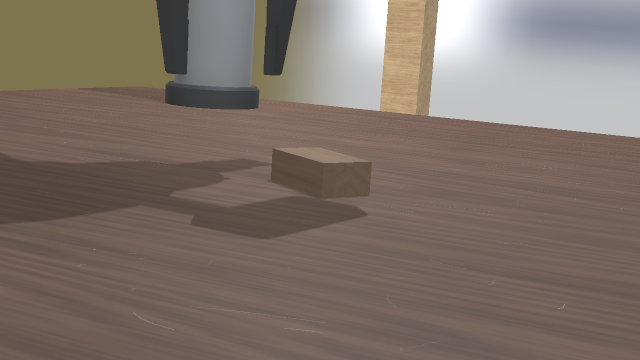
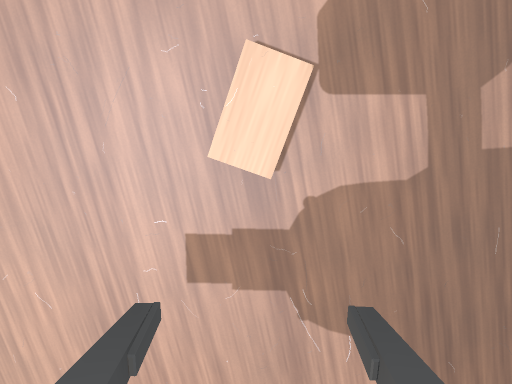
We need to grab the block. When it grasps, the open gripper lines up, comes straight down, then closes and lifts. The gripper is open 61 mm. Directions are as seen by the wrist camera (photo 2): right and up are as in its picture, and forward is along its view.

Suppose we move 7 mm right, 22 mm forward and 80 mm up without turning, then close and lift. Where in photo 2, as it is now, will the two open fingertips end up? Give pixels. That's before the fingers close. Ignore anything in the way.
(194, 85) and (351, 88)

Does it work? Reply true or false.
true
